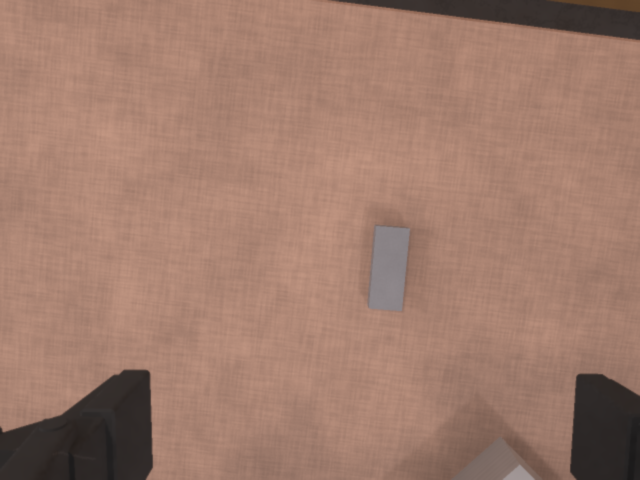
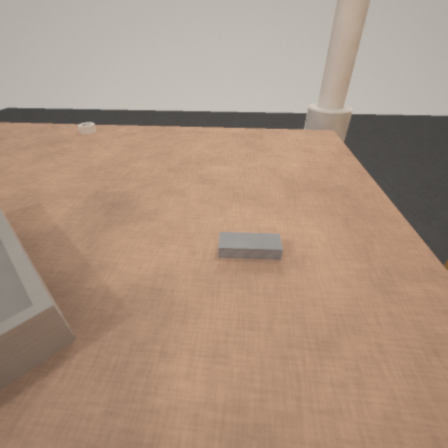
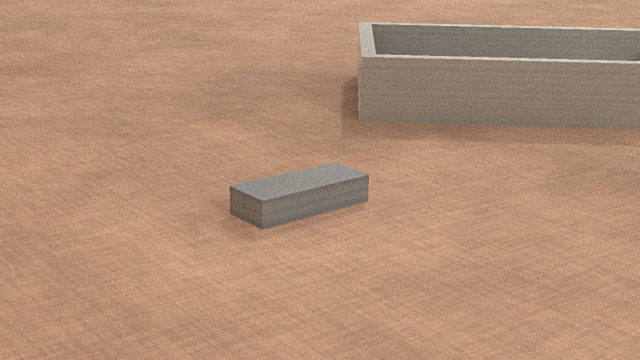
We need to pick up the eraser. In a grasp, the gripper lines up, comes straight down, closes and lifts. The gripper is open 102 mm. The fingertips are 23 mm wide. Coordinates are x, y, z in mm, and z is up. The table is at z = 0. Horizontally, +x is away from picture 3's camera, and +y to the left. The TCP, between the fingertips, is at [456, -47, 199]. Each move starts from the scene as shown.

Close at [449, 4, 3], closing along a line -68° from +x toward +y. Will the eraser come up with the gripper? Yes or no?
No

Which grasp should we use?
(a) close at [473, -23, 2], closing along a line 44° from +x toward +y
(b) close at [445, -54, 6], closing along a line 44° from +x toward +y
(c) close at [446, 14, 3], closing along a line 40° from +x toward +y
(a)

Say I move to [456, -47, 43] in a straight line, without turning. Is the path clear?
Yes

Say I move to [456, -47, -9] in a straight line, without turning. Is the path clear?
No

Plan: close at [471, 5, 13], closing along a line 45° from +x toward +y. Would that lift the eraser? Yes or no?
No

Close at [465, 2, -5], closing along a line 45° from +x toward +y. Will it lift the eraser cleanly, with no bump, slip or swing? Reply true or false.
false

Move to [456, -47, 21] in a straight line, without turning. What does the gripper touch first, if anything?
Nothing

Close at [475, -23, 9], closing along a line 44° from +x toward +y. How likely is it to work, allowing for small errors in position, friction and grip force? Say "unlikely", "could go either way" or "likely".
could go either way
